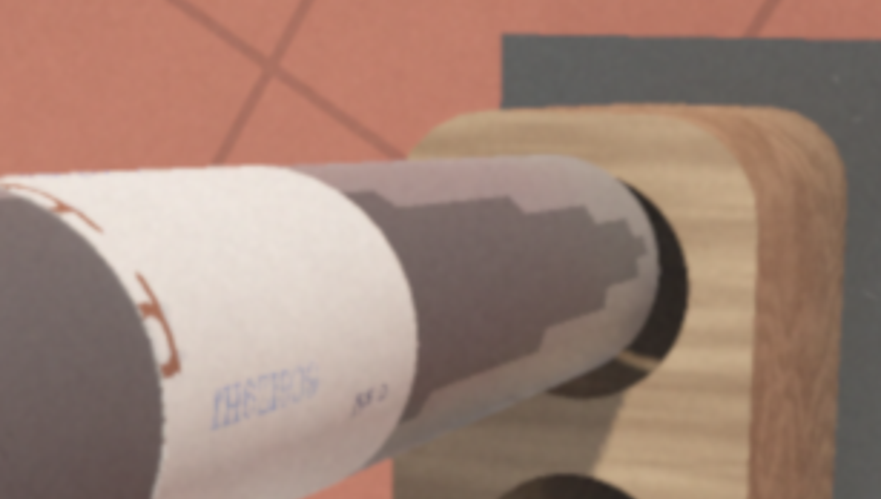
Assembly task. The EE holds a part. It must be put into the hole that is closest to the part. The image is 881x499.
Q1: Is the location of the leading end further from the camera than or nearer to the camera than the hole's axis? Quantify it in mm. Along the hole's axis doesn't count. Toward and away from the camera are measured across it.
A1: 0.5 mm further
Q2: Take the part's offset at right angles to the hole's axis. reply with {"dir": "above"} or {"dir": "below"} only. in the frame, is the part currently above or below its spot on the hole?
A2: {"dir": "above"}
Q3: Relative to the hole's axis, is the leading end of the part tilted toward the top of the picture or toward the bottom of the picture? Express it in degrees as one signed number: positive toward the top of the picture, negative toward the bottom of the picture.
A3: -1
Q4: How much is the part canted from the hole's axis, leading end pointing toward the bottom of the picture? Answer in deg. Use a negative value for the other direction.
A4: 1
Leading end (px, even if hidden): (553, 265)
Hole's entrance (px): (577, 286)
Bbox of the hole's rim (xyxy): [469, 170, 689, 399]
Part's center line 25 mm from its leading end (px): (464, 286)
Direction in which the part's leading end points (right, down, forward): [0.27, -0.17, 0.95]
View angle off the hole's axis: 17°
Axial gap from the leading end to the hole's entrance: 3.4 mm
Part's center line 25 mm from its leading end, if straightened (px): (464, 293)
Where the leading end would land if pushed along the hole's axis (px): (564, 262)
